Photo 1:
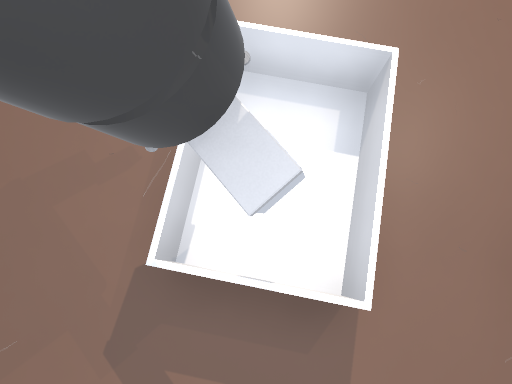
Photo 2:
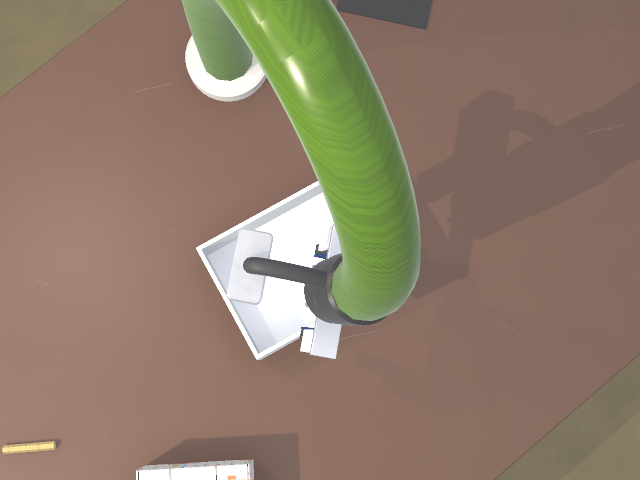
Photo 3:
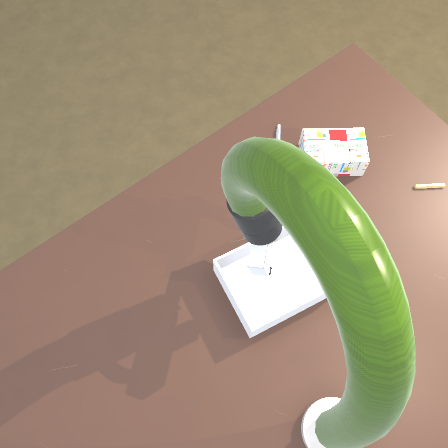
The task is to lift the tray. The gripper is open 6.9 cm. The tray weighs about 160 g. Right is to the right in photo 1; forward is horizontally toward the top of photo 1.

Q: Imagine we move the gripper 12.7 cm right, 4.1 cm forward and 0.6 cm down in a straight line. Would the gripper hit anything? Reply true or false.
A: false
